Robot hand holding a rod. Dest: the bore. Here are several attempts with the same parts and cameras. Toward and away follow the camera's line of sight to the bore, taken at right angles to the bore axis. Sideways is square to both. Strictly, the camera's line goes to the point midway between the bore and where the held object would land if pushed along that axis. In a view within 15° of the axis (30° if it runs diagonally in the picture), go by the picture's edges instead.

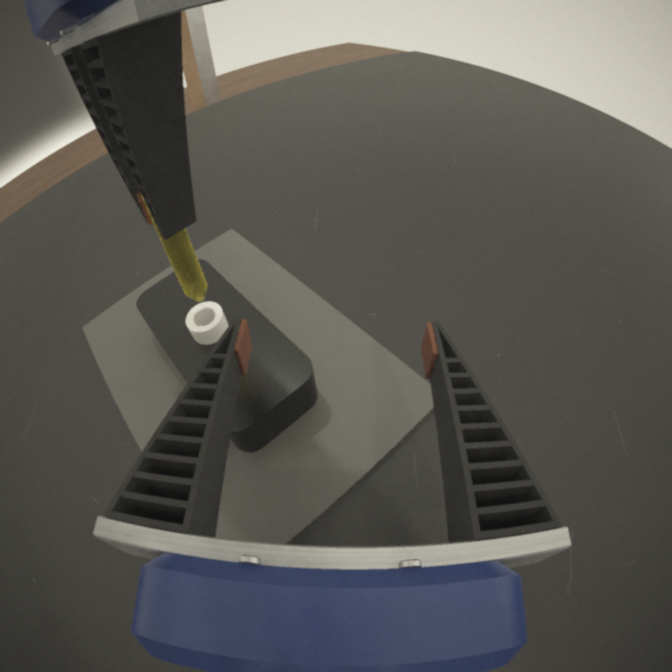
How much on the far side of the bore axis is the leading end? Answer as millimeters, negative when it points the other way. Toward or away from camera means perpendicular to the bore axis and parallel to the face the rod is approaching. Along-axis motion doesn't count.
+1
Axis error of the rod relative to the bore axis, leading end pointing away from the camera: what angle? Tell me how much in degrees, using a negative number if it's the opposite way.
0
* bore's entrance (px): (203, 316)
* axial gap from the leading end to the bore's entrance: 10 mm

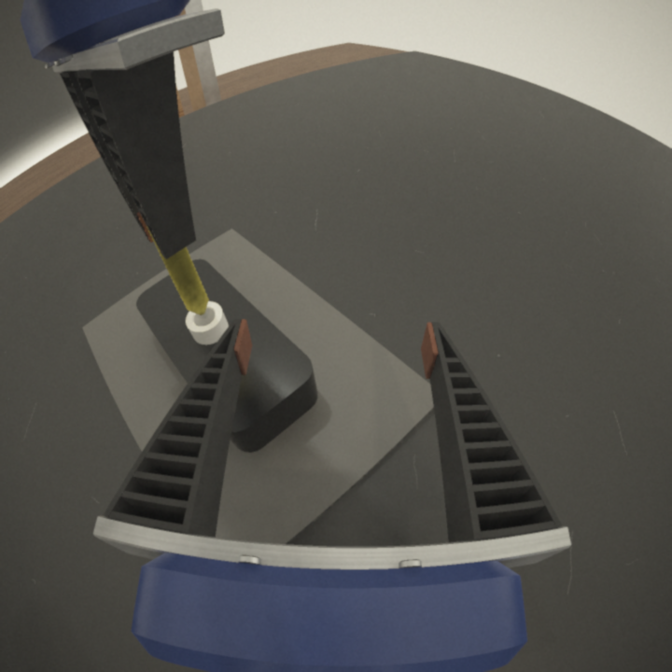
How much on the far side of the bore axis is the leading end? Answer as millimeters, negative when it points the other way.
0
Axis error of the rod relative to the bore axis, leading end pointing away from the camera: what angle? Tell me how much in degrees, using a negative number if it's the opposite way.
0
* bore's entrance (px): (203, 316)
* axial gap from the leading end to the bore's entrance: 3 mm

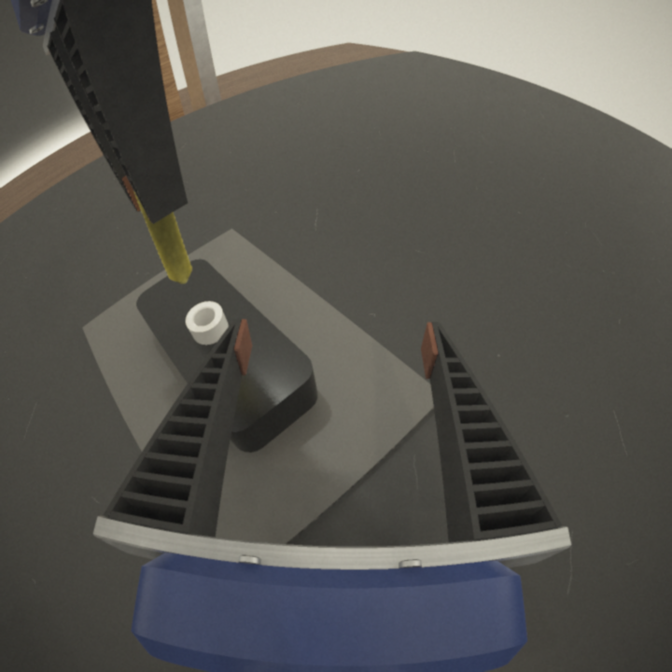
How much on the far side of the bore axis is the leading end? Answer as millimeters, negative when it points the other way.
+5
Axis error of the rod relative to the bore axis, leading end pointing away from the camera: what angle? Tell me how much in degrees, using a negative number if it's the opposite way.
+9
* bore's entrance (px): (203, 316)
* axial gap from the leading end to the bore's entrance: 22 mm

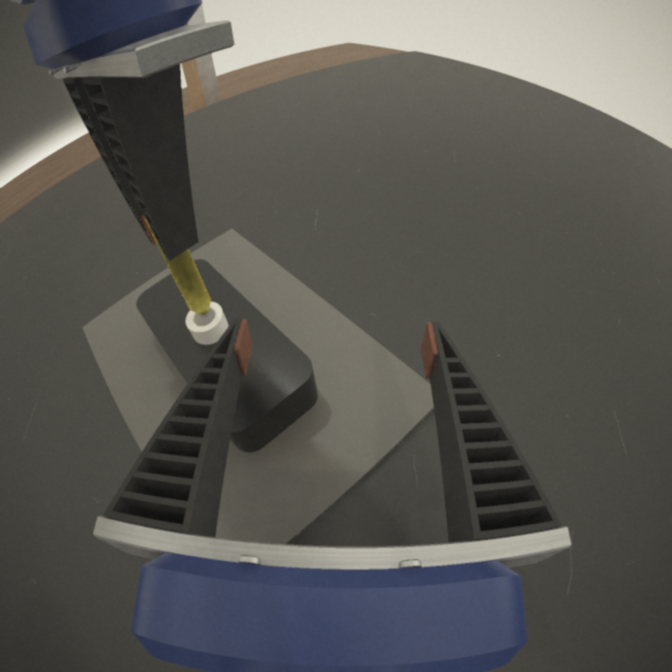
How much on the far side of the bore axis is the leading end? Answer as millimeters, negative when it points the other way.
+2
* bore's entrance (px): (203, 316)
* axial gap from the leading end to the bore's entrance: 0 mm

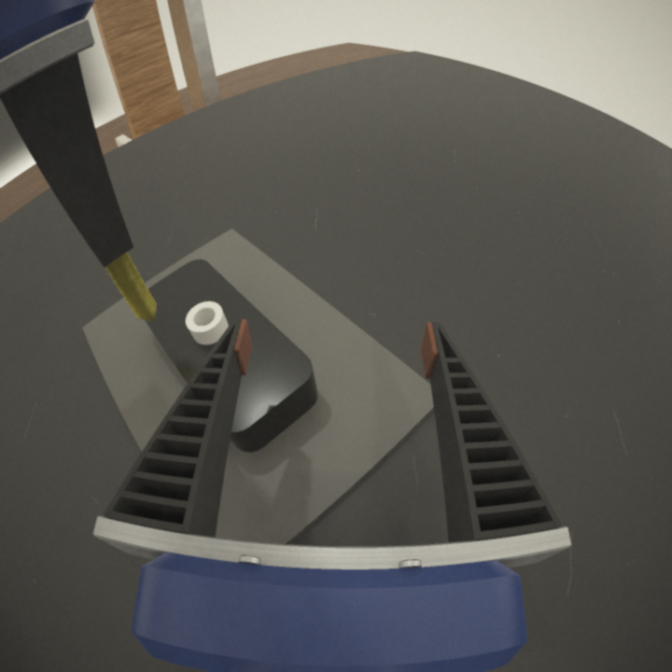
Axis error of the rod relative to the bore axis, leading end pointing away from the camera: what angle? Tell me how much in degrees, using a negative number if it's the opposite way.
0
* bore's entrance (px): (203, 316)
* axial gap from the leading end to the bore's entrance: 9 mm

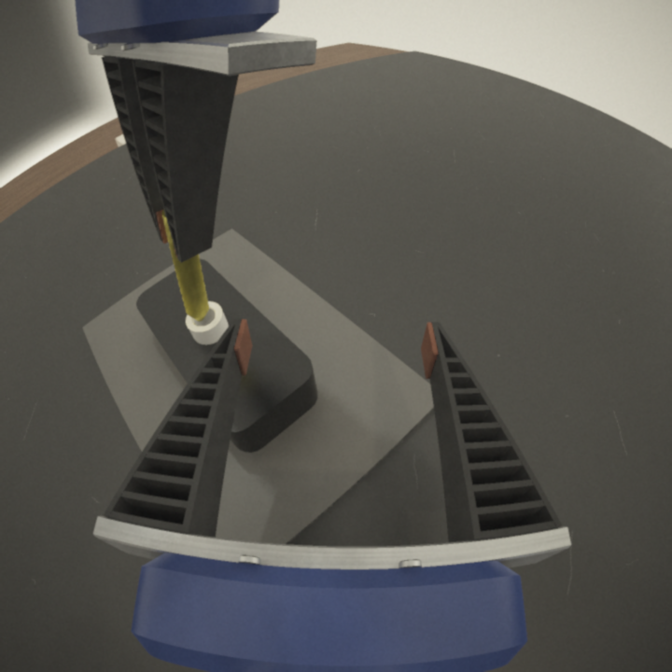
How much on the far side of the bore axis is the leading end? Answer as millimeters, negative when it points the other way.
-1
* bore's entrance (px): (203, 316)
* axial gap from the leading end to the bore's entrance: 0 mm

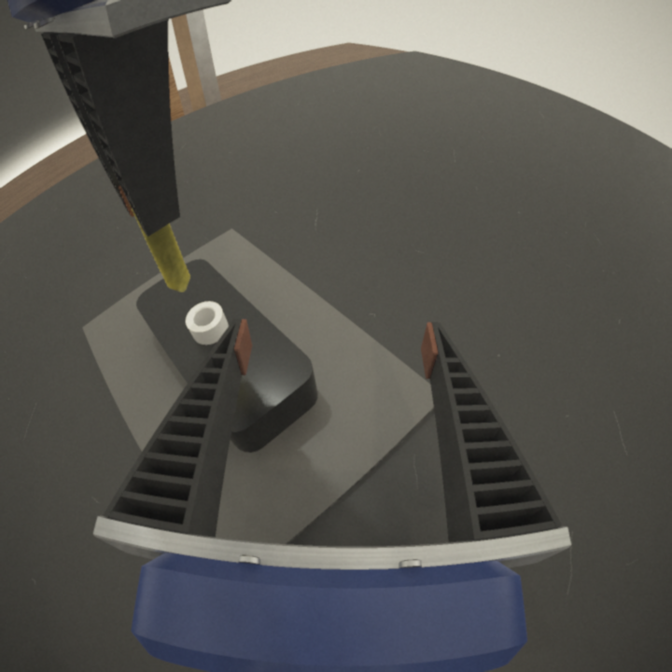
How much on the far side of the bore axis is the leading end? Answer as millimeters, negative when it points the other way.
+4
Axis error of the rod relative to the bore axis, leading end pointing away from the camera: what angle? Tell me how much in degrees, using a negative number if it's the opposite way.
+7
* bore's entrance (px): (203, 316)
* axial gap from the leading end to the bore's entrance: 18 mm

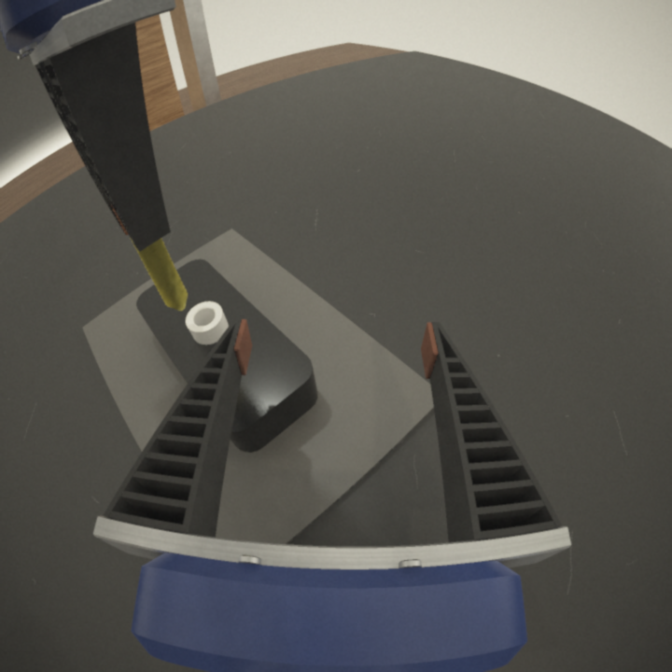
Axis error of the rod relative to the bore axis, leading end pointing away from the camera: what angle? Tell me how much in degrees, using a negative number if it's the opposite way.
0
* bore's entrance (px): (203, 316)
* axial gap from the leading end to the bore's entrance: 11 mm
